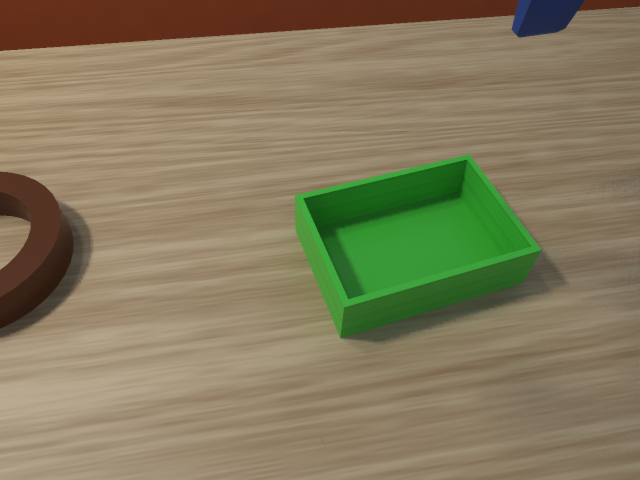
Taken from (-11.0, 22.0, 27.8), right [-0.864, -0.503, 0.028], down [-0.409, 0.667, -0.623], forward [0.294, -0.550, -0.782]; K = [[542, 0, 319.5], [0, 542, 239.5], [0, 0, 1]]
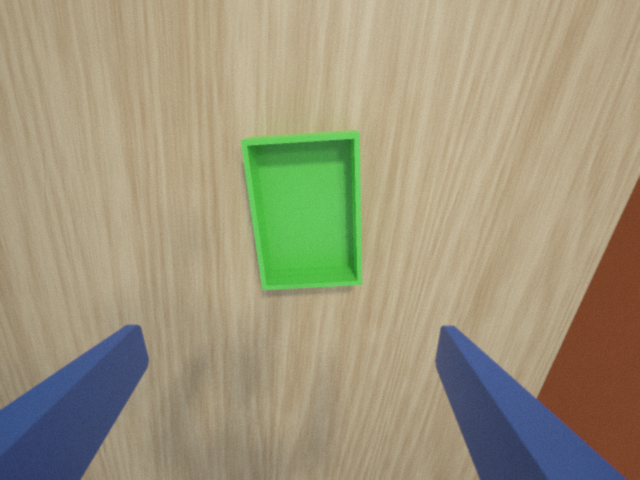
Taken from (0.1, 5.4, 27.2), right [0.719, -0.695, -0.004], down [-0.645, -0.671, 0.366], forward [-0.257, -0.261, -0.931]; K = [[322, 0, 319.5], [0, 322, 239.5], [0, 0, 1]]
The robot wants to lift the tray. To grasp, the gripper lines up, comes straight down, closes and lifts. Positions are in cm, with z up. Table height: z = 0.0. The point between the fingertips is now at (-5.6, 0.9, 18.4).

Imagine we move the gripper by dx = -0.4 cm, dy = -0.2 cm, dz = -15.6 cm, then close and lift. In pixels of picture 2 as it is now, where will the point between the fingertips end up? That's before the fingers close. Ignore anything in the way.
(307, 216)

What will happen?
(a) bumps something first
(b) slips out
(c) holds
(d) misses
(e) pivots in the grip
c

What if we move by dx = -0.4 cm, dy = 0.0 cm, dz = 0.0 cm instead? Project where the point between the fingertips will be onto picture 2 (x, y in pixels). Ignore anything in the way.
(282, 350)

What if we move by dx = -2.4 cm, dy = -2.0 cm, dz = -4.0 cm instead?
(293, 341)

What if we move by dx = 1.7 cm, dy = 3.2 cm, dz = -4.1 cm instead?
(272, 210)

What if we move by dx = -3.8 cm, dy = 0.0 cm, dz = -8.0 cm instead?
(258, 290)

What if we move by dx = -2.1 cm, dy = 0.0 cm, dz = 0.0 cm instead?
(250, 376)

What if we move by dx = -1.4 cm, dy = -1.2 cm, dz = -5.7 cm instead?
(298, 298)

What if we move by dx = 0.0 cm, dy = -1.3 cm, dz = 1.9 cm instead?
(317, 414)

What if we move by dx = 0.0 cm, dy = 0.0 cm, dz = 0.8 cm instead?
(288, 360)
